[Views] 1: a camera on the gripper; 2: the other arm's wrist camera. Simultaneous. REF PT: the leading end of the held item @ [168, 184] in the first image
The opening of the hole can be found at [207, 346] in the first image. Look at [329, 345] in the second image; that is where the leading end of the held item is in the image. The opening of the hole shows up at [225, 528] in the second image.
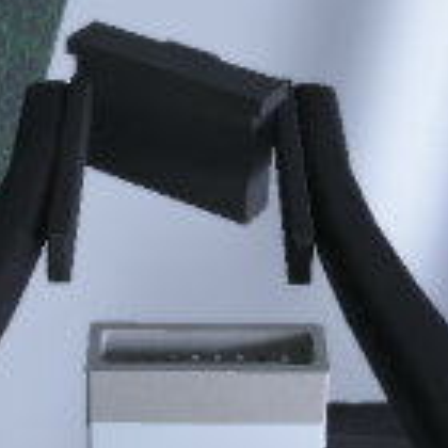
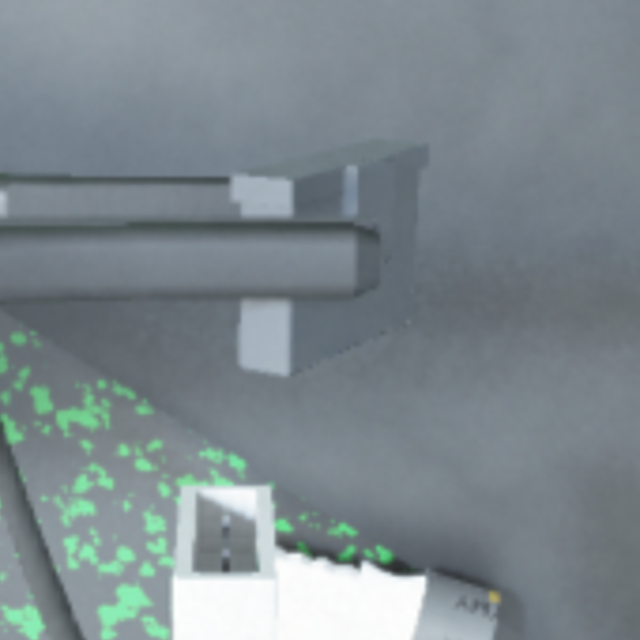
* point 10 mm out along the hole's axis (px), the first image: [208, 272]
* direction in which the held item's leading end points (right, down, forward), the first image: [-0.05, 0.88, 0.47]
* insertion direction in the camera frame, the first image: [-0.01, 0.88, 0.47]
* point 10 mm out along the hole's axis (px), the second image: [225, 418]
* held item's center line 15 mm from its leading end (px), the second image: [335, 167]
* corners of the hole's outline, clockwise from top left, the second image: [195, 490], [255, 490], [260, 573], [191, 573]
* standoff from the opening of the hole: 15.4 mm
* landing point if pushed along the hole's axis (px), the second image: [325, 513]
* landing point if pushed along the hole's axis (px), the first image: [167, 297]
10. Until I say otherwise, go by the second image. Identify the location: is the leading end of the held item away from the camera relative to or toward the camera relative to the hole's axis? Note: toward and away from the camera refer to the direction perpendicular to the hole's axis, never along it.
away
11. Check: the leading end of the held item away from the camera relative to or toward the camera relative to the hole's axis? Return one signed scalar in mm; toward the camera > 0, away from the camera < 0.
-4.8
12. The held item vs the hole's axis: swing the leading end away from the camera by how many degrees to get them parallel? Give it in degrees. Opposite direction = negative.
-2
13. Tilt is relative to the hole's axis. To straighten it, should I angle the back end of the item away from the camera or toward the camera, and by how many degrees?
Away from the camera, 2 degrees
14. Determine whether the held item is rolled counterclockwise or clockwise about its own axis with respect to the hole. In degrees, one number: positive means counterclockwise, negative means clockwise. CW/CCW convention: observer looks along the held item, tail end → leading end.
-32
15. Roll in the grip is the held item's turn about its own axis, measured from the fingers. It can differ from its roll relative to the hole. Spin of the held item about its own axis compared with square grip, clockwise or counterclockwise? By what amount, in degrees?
clockwise, 32 degrees
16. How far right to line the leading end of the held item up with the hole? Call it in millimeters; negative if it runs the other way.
-9.0
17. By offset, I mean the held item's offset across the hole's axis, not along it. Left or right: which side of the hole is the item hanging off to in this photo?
right
